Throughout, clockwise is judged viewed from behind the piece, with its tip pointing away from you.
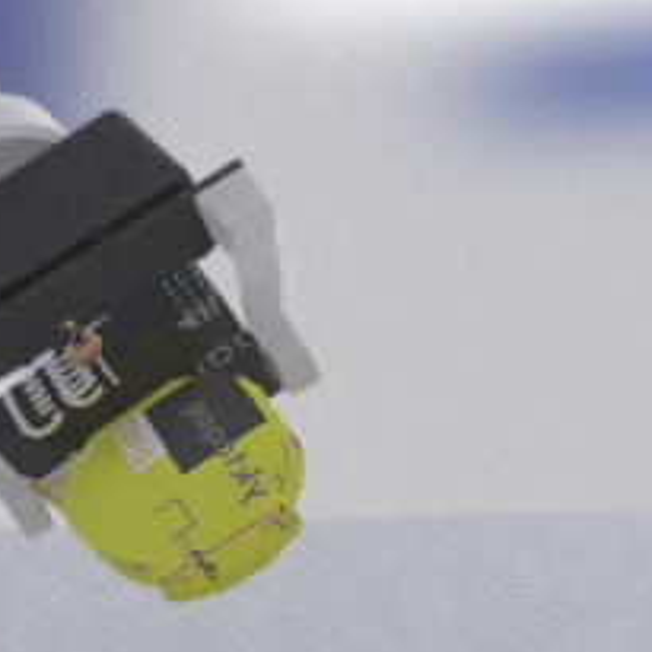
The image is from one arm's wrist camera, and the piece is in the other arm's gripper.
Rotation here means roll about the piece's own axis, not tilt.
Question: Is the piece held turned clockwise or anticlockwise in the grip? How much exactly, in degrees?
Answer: Clockwise, 7°
